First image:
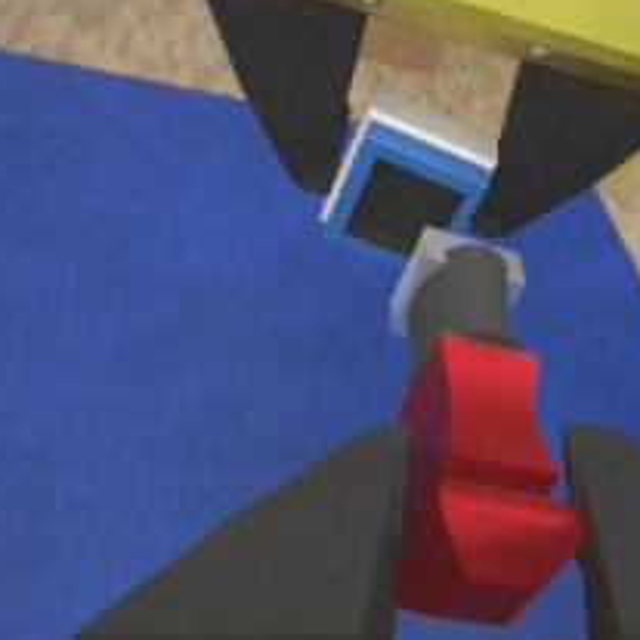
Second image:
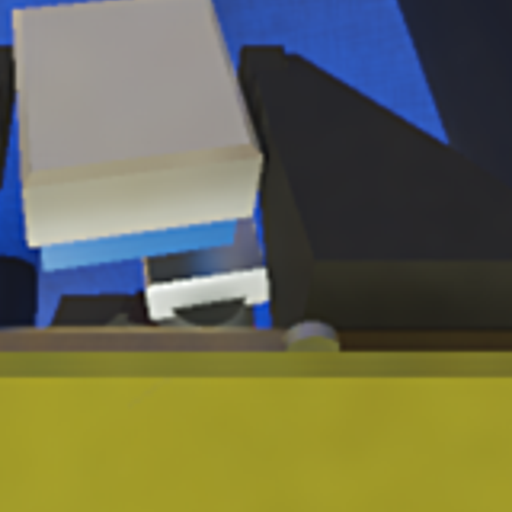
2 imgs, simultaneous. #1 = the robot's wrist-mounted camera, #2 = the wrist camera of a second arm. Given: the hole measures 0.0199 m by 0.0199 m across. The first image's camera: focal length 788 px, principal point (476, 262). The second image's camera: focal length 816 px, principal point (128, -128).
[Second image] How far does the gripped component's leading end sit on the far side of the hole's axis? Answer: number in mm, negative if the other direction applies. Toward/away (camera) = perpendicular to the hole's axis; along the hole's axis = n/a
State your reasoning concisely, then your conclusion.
The second image: tip at (196, 223), hole at (125, 174)
The first image: tip at (454, 274), hole at (403, 213)
Let g be the gap along the axis, d the offset away from the second image's camera, and s the offset to the right in the second image
s ≈ 11.8 mm
In the second image it looks 7.4 mm out along the axis: 0.55 g - 0.83 d + 0.07 s = 7.4
In the first image it looks 10.1 mm out along the axis: 0.5 g + 0.86 d + 0.02 s = 10.1
Solving: g = 15.6 mm, d = 2.4 mm
Final answer: 2.4

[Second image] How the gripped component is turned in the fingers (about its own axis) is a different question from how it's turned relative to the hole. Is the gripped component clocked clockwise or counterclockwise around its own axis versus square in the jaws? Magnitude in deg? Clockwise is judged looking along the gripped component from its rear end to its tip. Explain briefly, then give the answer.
Across its tip, its midline runs from (142, 231) to (250, 214)
Square in the fingers, that would run from (144, 209) to (251, 237)
So it's rolled about 24° clockwise
Final answer: clockwise, 24°

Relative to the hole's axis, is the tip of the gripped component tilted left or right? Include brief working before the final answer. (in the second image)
Tip at (196, 223)
30 mm back along its center line: (204, 302)
If it were straight, that would be at (187, 311)
The difference has a component of 16.8 px right
At about 5.33 px/mm, that's 16.8 / 5.33 = 3.2 mm
Its rear end leans asin(3.2 / 30) = 6° that way, so its tip points left
Final answer: left

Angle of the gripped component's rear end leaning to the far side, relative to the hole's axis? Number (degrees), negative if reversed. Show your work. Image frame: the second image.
Tip at (196, 223)
30 mm back along its center line: (204, 302)
If it were straight, that would be at (187, 311)
The difference has a component of 10.7 px to the far side
At about 5.38 px/mm, that's 10.7 / 5.38 = 2.0 mm
Its rear end leans asin(2.0 / 30) = 4° that way, so its tip points to the near side
Final answer: 4
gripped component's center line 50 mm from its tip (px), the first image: (475, 488)
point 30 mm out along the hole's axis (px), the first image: (389, 297)
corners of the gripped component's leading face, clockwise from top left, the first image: (427, 226), (515, 252), (478, 318), (394, 296)
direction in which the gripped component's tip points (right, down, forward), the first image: [-0.09, -0.62, 0.78]
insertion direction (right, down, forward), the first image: [0.00, -0.55, 0.83]
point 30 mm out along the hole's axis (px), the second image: (124, 275)
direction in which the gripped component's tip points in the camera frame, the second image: [-0.10, -0.77, -0.63]
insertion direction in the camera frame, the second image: [0.01, -0.81, -0.59]
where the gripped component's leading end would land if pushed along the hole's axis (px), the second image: (202, 167)
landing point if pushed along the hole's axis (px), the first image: (455, 233)

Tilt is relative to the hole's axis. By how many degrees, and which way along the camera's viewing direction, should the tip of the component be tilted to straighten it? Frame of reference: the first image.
4° away from the camera

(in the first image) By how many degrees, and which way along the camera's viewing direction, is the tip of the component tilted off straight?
4° toward the camera
